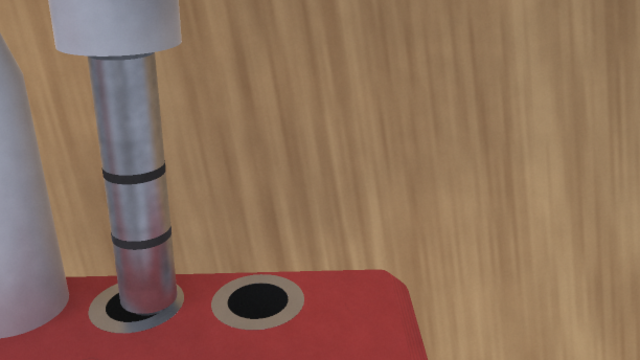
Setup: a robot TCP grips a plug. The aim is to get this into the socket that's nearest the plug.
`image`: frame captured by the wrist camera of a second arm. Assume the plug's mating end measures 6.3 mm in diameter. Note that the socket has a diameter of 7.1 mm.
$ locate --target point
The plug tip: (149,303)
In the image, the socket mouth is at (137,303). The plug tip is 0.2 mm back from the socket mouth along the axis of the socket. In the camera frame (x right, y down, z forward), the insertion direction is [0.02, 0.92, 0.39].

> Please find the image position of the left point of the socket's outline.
(105,310)
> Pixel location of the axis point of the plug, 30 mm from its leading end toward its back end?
(120,43)
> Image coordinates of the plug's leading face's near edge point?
(151,314)
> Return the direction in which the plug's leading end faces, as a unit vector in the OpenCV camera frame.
[0.00, 0.93, 0.38]
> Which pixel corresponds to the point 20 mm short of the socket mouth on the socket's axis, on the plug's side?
(111,142)
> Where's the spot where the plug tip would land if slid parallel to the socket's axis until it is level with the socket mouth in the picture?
(150,305)
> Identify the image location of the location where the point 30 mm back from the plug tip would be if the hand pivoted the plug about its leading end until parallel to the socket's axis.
(111,44)
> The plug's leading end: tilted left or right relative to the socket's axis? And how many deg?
Left, 1.6 degrees
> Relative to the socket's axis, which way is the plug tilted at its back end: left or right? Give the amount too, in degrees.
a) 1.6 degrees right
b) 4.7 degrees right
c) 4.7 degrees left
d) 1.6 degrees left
a
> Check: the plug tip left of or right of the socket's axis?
Right
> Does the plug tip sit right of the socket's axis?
Yes
